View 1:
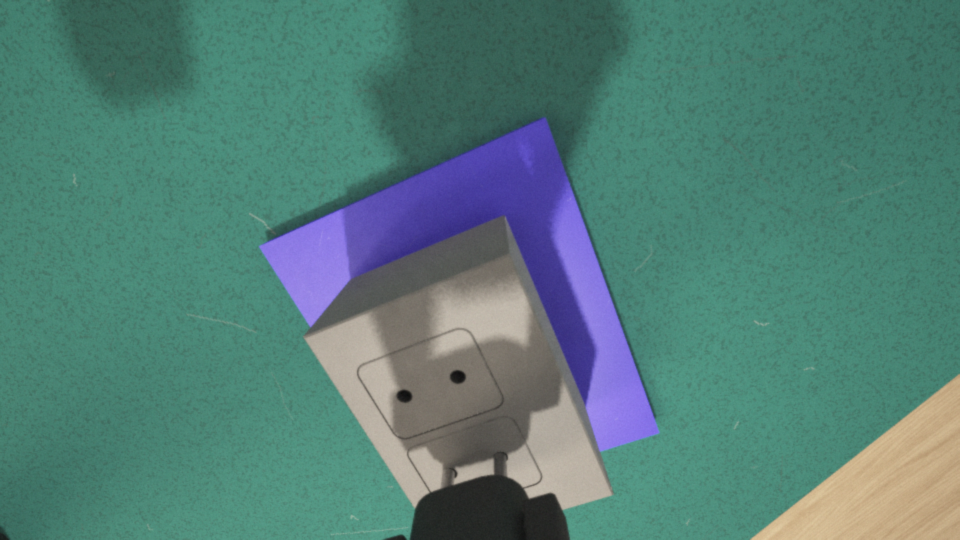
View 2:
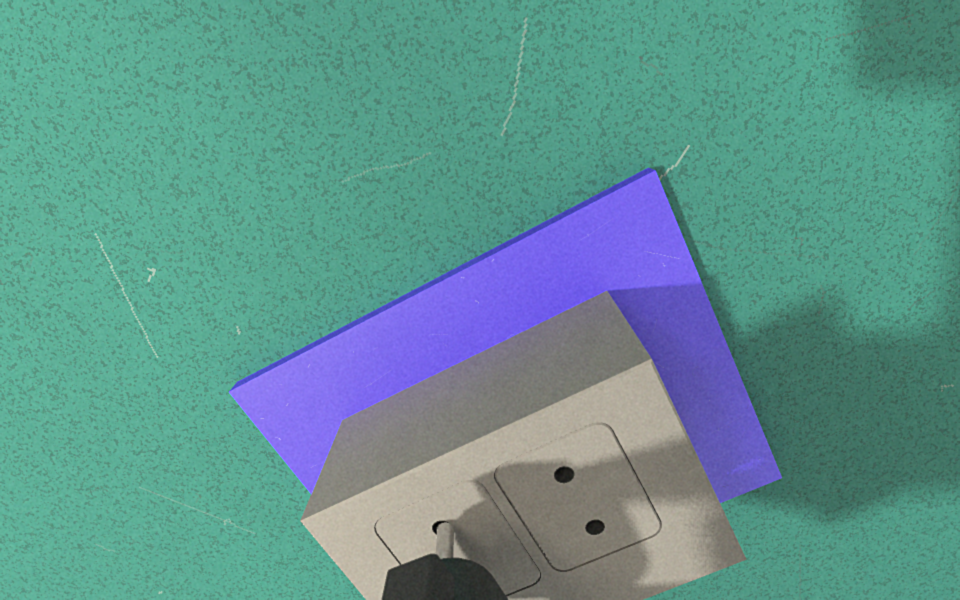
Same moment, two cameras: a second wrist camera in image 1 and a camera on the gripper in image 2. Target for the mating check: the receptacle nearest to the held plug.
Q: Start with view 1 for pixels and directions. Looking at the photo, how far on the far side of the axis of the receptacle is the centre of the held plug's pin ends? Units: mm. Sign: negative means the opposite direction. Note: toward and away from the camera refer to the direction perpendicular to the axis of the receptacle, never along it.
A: -1

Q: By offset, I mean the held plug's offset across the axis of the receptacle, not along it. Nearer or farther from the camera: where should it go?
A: farther

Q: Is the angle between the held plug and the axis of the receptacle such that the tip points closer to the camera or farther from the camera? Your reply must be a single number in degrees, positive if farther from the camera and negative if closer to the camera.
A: 1

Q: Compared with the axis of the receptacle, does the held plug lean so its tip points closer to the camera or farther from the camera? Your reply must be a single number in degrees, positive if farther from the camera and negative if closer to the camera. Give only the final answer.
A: 1

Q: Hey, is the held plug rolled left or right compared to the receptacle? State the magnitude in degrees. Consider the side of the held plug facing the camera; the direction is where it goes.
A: 1° right
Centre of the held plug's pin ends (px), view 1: (474, 464)
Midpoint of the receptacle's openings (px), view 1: (475, 465)
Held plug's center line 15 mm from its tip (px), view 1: (472, 501)
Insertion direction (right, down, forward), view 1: [0.02, -0.35, 0.94]
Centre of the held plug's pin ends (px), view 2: (462, 552)
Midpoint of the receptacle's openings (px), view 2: (459, 552)
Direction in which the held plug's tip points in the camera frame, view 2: [-0.03, -0.37, 0.93]
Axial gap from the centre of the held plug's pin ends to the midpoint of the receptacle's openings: 0 mm
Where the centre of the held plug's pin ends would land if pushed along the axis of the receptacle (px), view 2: (462, 551)
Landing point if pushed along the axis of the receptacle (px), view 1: (474, 463)
